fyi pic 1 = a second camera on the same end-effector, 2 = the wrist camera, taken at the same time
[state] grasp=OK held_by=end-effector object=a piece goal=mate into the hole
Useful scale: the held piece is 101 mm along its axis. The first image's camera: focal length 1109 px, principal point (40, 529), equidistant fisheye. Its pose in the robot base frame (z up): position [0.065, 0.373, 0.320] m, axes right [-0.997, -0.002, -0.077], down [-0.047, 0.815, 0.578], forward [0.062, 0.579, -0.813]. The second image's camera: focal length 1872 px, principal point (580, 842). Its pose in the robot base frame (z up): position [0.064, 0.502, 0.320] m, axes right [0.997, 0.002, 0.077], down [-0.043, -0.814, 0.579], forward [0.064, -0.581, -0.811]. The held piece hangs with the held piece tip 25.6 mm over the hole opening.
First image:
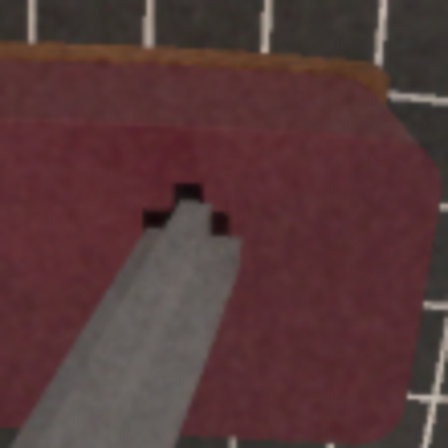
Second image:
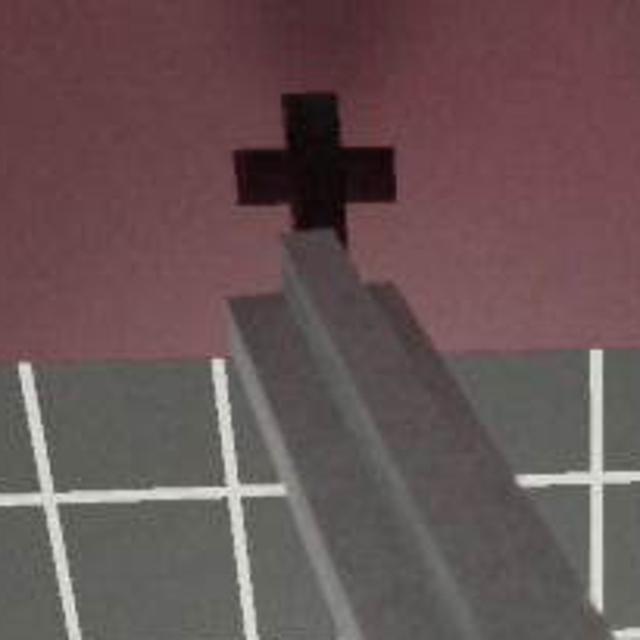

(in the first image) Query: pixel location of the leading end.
(194, 245)
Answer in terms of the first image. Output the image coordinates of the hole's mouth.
(186, 225)
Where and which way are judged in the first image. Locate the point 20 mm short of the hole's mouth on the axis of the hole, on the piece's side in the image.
(191, 262)
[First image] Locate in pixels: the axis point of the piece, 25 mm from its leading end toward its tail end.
(167, 300)
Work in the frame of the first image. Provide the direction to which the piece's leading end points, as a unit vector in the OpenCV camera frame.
[0.28, -0.55, 0.78]
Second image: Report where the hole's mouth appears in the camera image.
(315, 176)
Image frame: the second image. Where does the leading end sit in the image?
(310, 311)
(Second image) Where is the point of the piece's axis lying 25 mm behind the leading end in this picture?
(360, 411)
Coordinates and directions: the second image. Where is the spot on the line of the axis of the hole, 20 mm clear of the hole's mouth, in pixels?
(307, 236)
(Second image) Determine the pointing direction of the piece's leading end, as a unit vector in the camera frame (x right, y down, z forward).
[-0.28, -0.56, 0.78]
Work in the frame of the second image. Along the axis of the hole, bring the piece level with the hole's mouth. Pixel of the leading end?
(320, 228)
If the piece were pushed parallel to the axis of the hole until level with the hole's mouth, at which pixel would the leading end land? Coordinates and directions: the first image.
(188, 198)
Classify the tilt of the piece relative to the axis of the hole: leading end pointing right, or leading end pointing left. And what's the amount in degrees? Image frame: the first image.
12 degrees right
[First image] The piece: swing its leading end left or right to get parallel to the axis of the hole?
Left
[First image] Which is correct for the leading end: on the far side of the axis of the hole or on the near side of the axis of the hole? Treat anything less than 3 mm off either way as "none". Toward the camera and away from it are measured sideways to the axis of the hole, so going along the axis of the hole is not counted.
Near side
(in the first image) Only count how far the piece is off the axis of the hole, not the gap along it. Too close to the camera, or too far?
Too close.
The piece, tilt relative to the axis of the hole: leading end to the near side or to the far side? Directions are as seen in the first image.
Far side
